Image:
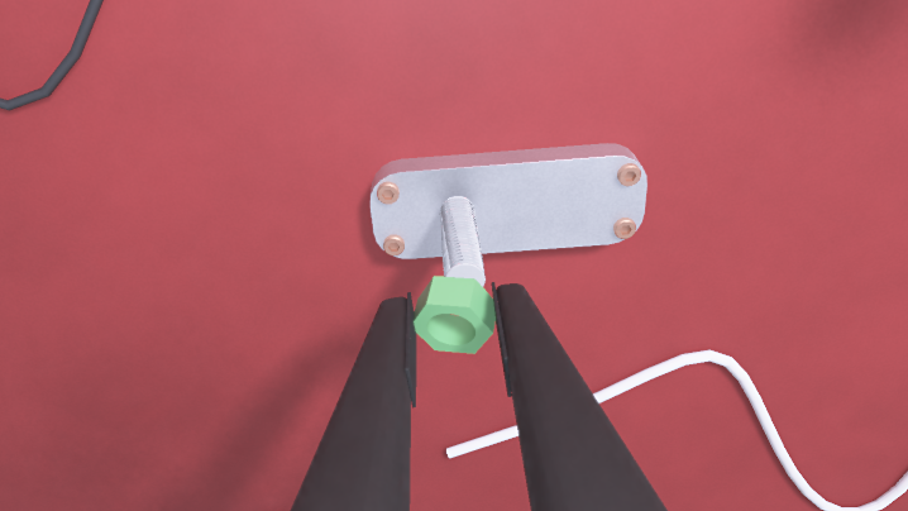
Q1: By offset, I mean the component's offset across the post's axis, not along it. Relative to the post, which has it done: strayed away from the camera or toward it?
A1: toward
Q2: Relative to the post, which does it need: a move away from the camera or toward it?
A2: away
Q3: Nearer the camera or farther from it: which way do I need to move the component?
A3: Farther from it.
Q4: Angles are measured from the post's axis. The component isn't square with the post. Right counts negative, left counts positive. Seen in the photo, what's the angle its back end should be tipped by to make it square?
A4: -14°
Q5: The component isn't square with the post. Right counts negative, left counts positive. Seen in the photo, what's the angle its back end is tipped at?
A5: 14°
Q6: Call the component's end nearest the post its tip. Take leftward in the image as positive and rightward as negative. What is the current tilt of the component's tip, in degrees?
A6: -14°
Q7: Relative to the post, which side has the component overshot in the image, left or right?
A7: Left
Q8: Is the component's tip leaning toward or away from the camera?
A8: It's leaning toward the camera.
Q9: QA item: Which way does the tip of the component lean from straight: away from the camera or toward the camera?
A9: The tip leans 14° toward the camera.
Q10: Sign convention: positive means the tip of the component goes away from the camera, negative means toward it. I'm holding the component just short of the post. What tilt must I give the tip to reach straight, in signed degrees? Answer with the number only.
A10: 14
